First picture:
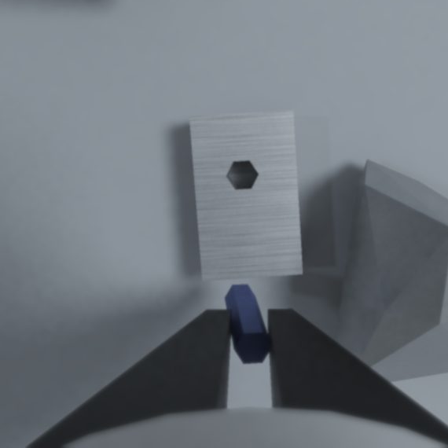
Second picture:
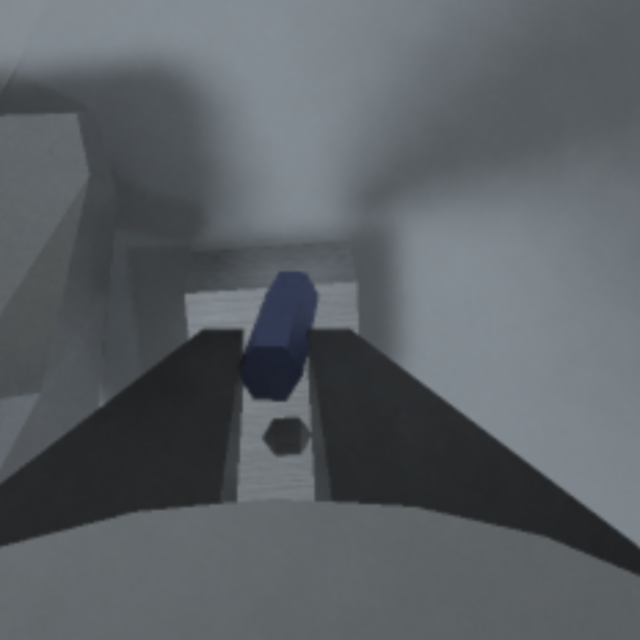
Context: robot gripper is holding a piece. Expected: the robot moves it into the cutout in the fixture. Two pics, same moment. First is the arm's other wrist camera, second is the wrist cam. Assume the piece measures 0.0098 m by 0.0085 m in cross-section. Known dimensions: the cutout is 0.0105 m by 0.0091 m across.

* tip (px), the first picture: (240, 297)
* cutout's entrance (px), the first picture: (242, 175)
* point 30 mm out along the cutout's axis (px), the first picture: (240, 177)
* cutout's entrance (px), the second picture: (287, 436)
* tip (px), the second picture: (292, 294)
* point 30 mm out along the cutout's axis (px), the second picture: (290, 538)
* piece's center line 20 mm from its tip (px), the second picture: (280, 335)
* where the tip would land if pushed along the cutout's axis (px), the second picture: (291, 269)
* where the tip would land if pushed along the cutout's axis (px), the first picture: (240, 289)
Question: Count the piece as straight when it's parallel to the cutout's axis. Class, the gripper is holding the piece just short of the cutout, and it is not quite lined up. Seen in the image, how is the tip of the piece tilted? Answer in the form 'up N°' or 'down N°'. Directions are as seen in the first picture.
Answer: up 7°
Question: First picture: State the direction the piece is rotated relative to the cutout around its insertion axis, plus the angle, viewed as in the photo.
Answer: clockwise, 4°
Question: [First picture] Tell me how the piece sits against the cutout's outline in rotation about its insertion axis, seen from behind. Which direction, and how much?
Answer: Clockwise, 4 degrees
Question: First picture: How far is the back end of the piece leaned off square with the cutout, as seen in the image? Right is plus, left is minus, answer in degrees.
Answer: 7°
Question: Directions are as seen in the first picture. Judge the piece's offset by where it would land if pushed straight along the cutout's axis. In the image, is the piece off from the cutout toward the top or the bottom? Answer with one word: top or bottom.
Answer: bottom
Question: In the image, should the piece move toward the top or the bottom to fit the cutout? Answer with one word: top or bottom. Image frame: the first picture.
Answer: top
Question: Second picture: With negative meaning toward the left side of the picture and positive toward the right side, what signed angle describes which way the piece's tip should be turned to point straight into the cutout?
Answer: -7°
